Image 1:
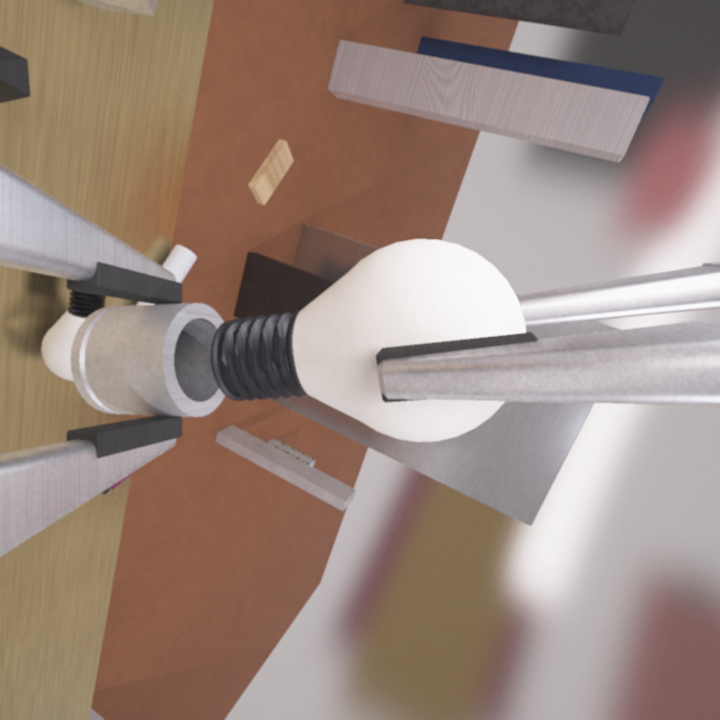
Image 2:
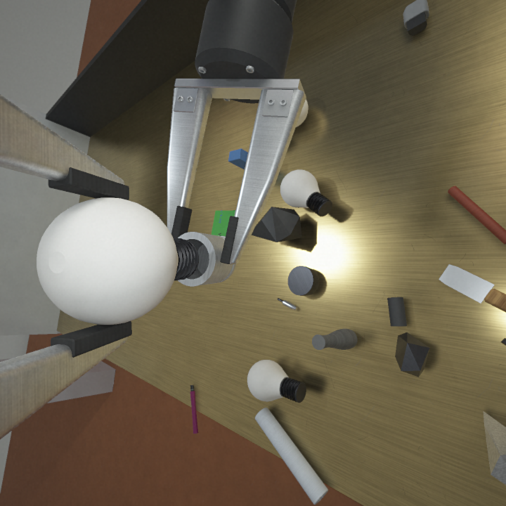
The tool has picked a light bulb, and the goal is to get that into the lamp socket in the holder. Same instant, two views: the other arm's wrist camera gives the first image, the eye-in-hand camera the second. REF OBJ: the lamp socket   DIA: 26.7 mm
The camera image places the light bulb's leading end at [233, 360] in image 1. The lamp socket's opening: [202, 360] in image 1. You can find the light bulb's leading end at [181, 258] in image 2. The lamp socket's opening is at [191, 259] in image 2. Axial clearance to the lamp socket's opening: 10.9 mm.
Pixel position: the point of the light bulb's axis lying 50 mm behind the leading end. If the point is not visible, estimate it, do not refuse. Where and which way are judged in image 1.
[390, 344]

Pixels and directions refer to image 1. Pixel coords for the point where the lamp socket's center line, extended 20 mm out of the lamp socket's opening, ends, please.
[259, 360]

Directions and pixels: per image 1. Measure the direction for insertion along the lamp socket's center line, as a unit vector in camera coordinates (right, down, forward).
[-0.97, 0.00, 0.25]

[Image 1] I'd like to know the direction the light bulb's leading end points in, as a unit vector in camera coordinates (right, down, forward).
[-0.96, 0.09, 0.25]

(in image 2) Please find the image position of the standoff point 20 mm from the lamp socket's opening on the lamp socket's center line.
[172, 258]

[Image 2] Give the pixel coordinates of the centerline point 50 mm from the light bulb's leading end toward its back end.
[126, 260]

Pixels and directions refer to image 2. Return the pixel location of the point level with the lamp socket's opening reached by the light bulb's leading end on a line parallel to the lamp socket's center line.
[191, 259]

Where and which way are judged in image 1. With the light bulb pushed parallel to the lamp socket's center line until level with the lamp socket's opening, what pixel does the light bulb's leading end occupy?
[202, 360]

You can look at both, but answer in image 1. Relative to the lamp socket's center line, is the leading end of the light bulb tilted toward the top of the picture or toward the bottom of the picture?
down

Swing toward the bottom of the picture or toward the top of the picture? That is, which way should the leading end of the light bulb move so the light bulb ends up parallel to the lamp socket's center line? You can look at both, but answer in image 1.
up

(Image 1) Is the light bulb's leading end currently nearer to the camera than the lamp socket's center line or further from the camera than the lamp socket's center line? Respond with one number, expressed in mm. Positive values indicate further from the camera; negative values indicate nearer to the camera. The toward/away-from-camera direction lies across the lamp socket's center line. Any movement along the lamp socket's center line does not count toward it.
0

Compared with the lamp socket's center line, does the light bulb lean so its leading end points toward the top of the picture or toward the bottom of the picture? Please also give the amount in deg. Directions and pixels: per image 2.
up, 1 degree
